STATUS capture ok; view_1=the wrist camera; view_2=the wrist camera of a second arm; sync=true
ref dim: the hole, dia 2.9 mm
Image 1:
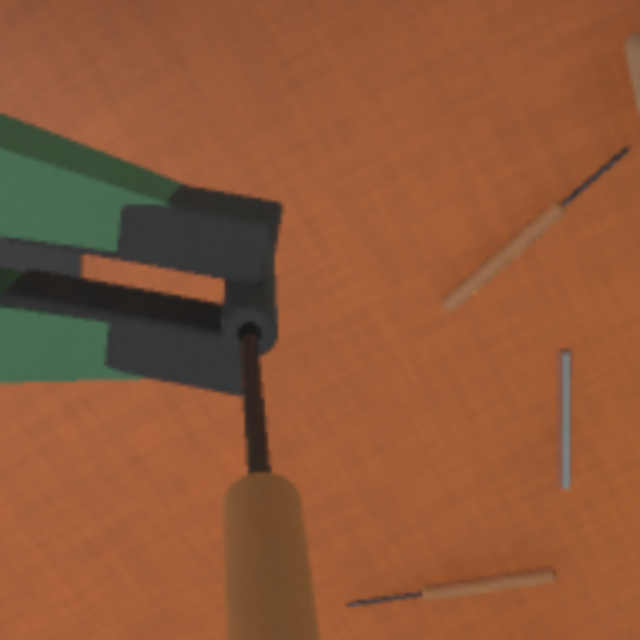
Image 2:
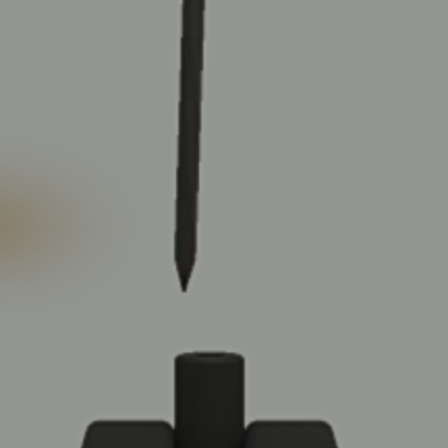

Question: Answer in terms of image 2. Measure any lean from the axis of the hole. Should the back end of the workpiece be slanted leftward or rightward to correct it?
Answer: It should be slanted leftward.
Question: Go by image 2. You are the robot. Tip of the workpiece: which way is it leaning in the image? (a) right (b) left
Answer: b
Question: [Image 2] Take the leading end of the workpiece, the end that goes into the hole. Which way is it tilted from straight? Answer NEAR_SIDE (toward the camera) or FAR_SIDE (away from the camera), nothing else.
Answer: NEAR_SIDE
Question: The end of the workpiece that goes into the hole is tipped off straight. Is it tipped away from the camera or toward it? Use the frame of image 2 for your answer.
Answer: toward
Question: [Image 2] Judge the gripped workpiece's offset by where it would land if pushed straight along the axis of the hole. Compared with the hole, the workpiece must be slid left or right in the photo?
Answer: Right
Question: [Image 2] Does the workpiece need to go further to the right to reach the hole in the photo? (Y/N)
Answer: Y
